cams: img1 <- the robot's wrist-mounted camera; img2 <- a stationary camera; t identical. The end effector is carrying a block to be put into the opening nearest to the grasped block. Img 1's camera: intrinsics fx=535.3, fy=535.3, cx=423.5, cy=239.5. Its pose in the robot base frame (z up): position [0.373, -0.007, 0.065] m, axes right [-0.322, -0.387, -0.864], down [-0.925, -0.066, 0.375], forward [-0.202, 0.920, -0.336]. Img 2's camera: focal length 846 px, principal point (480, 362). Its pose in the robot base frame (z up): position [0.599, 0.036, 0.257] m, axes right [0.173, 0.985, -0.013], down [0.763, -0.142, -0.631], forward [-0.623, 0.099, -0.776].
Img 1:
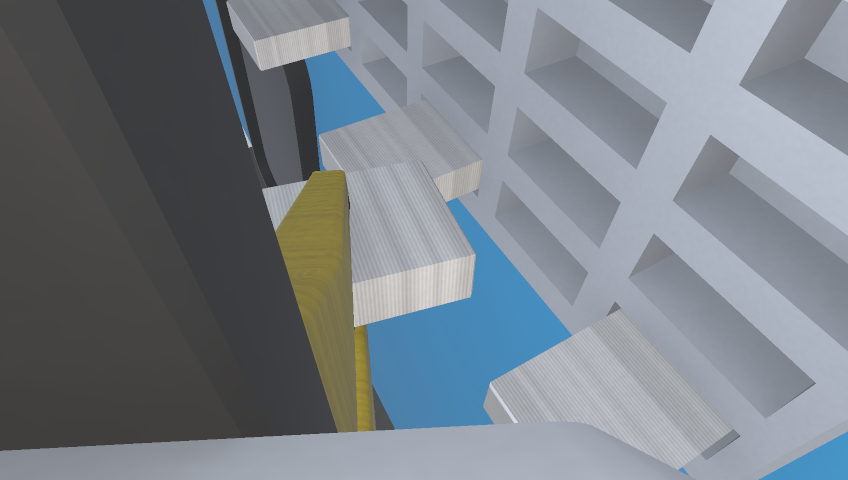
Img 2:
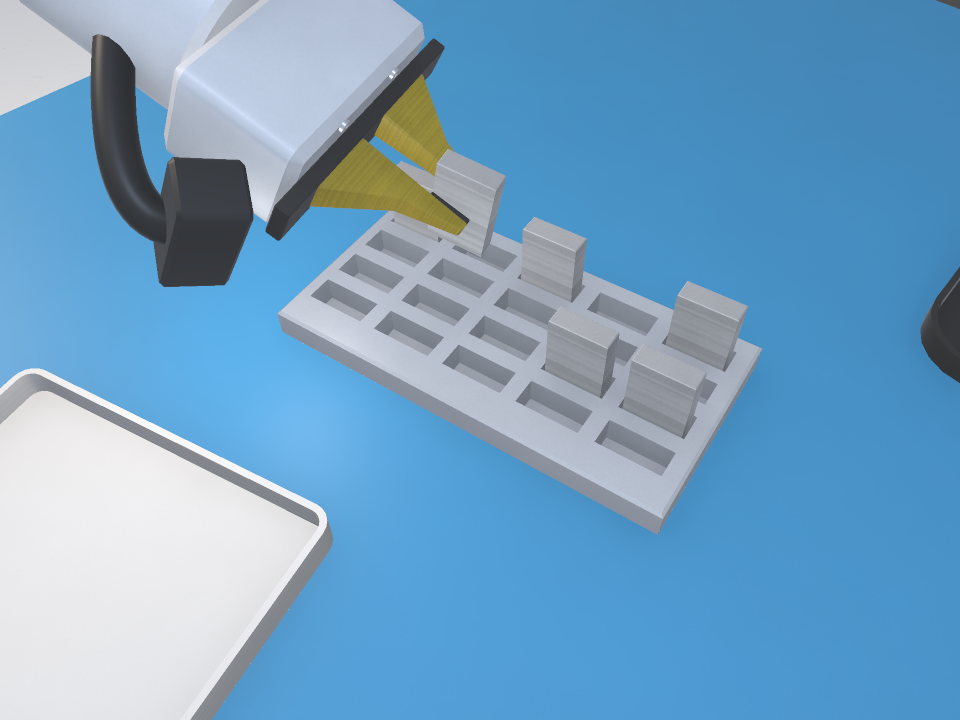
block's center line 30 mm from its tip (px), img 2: (469, 183)
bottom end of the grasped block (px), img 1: (445, 223)

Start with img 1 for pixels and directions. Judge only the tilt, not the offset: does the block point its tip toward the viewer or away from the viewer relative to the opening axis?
toward

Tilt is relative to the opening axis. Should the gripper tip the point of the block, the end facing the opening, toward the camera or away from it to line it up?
Away from it

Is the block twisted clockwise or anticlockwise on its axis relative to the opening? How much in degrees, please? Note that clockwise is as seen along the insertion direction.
anticlockwise, 8°

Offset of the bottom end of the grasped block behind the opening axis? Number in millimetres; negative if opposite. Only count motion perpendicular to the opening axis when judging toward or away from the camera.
0
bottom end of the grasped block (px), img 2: (458, 237)
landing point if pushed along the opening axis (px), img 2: (460, 277)
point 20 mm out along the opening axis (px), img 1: (456, 219)
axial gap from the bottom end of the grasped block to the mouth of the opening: 22 mm
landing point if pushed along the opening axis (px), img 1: (557, 175)
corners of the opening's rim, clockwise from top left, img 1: (517, 106), (620, 202), (599, 248), (507, 154)
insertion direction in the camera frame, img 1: [0.86, -0.37, 0.34]
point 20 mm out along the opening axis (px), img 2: (459, 241)
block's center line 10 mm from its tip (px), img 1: (383, 237)
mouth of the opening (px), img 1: (557, 175)
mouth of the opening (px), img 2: (460, 277)
